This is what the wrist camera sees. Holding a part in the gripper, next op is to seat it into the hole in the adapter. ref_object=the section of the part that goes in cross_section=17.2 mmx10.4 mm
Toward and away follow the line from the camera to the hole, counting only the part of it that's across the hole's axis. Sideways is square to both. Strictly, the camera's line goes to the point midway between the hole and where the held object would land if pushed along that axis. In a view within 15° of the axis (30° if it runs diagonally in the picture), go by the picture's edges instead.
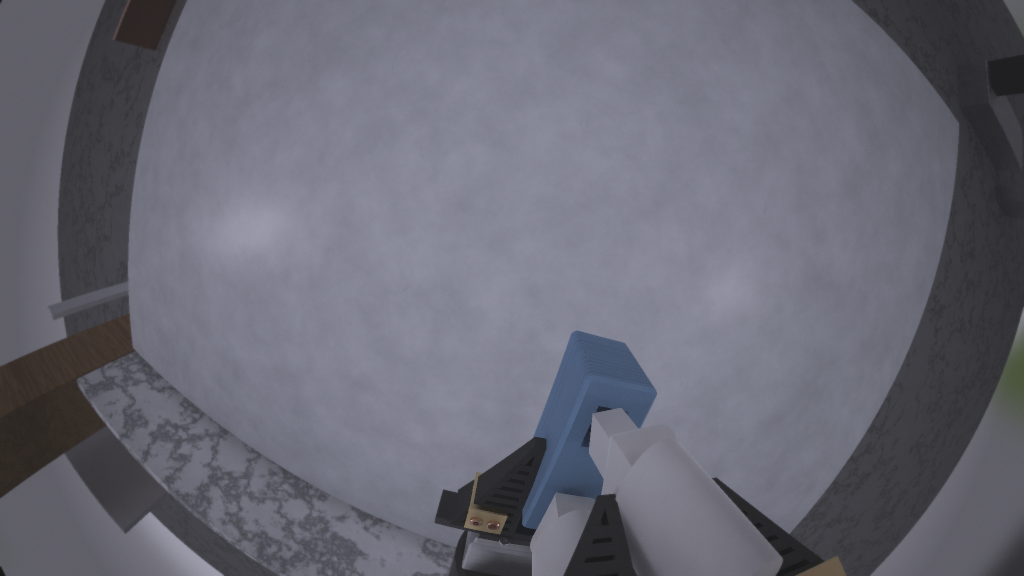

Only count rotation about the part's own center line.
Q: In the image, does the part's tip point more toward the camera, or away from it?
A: Away
